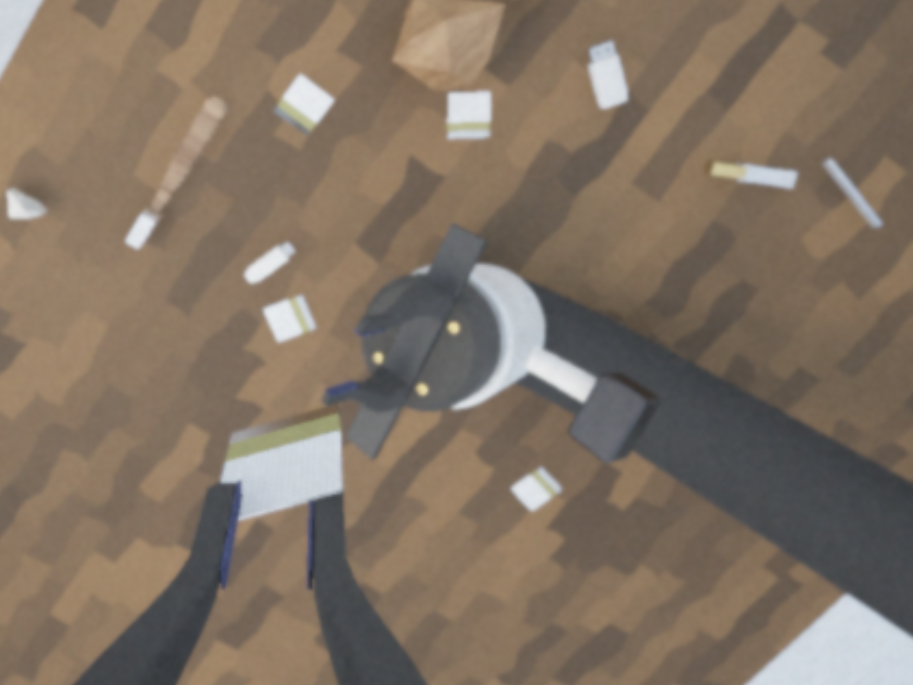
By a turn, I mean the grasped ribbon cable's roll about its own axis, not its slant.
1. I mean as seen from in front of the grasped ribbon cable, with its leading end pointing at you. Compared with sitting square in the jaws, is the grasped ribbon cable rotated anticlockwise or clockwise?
clockwise
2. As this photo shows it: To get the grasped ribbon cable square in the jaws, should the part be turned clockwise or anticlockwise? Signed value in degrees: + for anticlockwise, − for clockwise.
-18
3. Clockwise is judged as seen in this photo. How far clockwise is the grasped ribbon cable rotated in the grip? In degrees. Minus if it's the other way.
-18
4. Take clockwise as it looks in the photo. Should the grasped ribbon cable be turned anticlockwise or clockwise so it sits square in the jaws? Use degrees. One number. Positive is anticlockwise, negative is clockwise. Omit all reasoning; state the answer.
-18
